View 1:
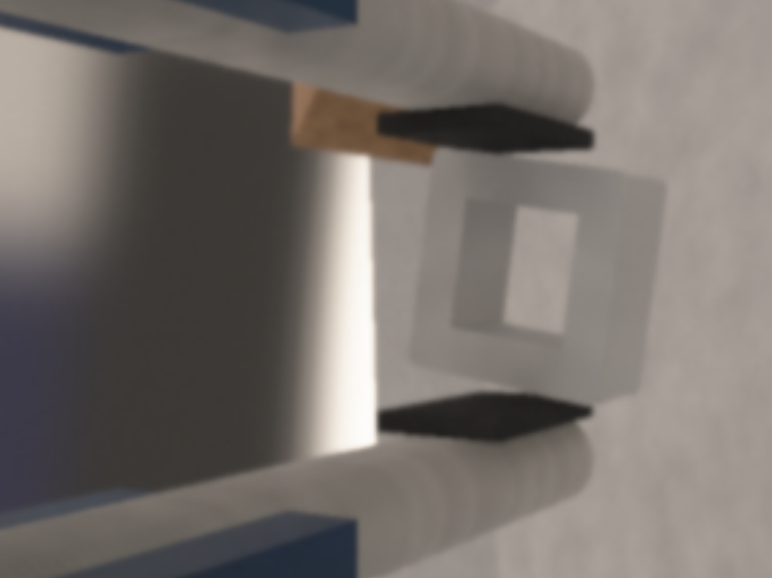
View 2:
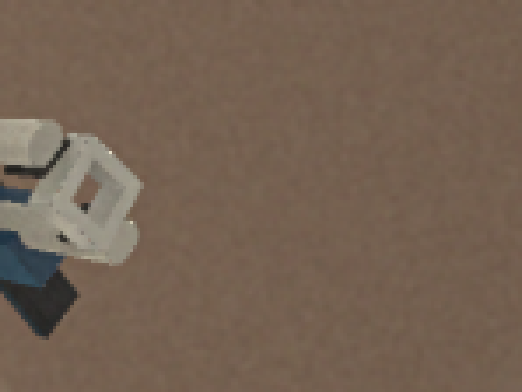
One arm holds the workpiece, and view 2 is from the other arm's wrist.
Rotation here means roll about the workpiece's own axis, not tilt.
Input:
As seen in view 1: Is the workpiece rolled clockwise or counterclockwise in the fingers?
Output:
Clockwise

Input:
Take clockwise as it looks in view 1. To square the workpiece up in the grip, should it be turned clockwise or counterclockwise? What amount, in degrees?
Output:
8.5° counterclockwise

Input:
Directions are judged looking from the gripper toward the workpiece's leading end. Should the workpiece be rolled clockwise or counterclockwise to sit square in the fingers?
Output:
Counterclockwise

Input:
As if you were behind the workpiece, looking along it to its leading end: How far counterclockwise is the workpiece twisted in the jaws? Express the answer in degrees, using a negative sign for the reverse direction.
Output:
-8.5
